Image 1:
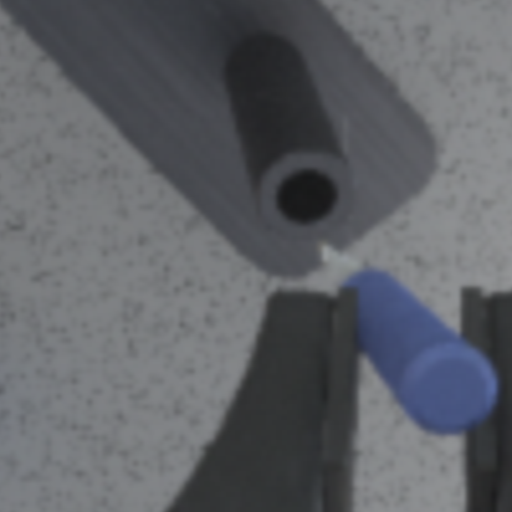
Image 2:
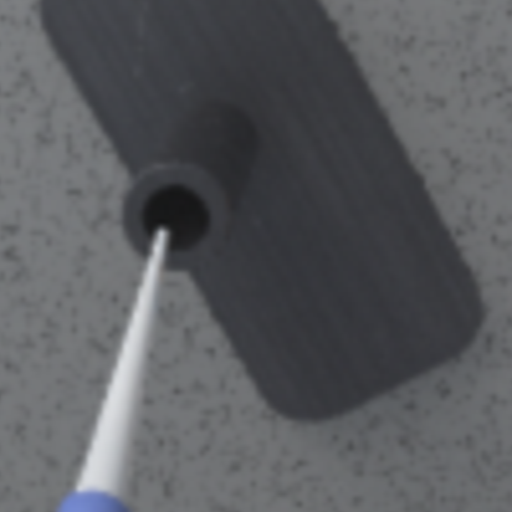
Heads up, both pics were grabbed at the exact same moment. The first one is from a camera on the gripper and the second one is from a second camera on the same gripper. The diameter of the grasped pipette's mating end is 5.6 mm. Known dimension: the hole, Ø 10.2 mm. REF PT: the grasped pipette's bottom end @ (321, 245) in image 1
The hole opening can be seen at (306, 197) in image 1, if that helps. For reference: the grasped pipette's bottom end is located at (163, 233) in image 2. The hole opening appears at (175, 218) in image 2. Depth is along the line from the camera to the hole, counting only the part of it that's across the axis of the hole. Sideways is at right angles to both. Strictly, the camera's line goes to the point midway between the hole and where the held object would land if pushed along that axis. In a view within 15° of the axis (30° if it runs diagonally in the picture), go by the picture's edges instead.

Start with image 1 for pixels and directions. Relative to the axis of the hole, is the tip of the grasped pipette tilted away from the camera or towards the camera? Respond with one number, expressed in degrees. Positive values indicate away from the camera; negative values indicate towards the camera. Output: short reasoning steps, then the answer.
If it were straight, the grasped pipette would be seen about 32° from end-on
It's seen about 10° from end-on
Its back end leans 32 - 10 = 22° towards the camera, so its tip points away from the camera
=> 22
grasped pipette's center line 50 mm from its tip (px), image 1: (372, 305)
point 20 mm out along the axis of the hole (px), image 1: (328, 260)
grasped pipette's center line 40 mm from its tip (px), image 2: (110, 456)
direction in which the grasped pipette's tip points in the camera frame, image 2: [0.21, -0.58, 0.79]
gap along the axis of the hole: 13.0 mm
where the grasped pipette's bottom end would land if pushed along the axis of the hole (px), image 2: (176, 208)
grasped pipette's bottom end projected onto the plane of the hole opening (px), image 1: (307, 204)
